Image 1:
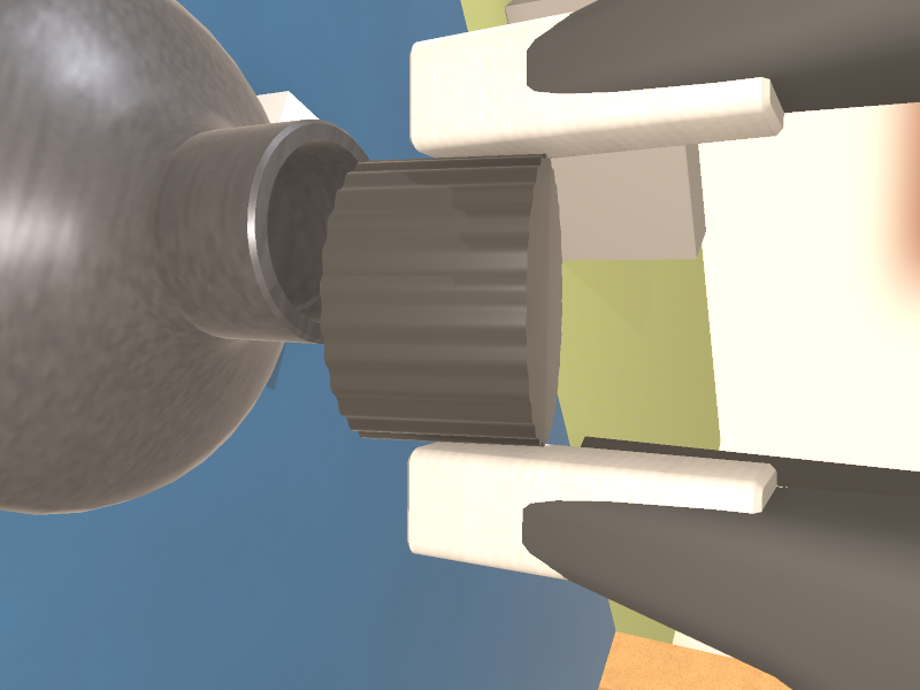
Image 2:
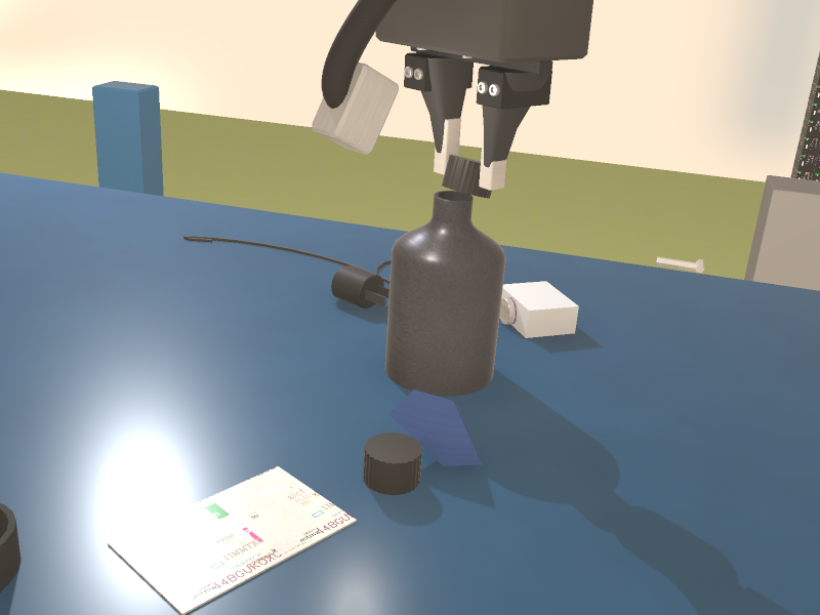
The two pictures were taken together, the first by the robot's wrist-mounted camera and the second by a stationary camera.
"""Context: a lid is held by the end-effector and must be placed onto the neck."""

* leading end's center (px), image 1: (375, 301)
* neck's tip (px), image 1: (330, 233)
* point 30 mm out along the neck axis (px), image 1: (640, 224)
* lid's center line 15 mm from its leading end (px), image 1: (529, 301)
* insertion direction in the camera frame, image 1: [-0.88, -0.05, 0.47]
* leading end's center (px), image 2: (465, 191)
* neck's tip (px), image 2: (453, 195)
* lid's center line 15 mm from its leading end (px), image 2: (473, 164)
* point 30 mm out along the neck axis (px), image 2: (458, 140)
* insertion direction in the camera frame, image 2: [-0.06, 0.92, 0.38]
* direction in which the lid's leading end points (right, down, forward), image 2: [-0.25, 0.95, 0.20]
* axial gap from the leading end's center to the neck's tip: 3.6 mm
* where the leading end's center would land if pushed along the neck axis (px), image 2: (465, 198)
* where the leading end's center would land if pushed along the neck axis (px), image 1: (346, 300)

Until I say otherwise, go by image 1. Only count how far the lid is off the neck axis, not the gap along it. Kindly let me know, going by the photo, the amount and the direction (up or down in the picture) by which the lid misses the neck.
Down, 6.5 mm

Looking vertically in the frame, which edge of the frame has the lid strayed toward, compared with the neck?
The bottom edge

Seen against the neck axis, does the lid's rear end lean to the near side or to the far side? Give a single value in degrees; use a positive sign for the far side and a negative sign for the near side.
15

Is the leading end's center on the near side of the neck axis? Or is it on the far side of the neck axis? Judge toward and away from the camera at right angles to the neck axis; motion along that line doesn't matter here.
far side

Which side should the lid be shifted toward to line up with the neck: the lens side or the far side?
the lens side
